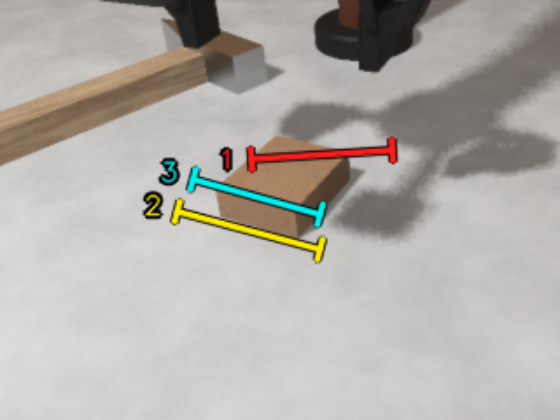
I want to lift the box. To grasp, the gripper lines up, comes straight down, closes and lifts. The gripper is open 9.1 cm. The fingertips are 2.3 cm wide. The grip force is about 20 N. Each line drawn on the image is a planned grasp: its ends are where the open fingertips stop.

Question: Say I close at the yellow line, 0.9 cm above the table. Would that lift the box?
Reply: No.
